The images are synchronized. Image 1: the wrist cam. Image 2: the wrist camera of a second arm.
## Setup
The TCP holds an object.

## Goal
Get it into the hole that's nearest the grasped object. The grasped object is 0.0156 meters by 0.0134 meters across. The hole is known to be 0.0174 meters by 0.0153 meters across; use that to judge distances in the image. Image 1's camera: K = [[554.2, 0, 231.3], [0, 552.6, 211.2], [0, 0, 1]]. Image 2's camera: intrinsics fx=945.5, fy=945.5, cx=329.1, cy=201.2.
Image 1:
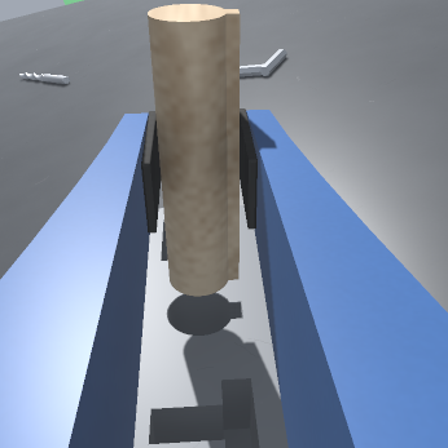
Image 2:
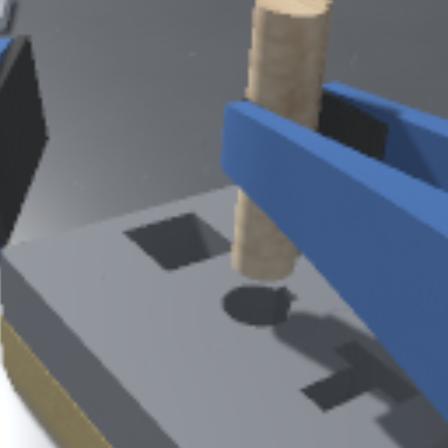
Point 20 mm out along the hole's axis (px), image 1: (196, 242)
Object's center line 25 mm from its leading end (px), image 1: (194, 179)
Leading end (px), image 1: (199, 276)
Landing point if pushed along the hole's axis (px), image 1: (200, 312)
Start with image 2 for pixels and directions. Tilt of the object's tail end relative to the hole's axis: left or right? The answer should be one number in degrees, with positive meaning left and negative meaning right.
0
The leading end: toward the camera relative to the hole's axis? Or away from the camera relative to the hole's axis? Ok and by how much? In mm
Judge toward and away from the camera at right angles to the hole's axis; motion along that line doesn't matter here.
0.1 mm toward
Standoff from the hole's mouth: 10.8 mm
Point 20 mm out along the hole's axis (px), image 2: (266, 226)
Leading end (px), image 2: (263, 263)
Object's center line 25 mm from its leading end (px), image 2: (274, 159)
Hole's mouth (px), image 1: (200, 311)
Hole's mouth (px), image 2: (257, 305)
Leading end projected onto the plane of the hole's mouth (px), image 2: (259, 305)
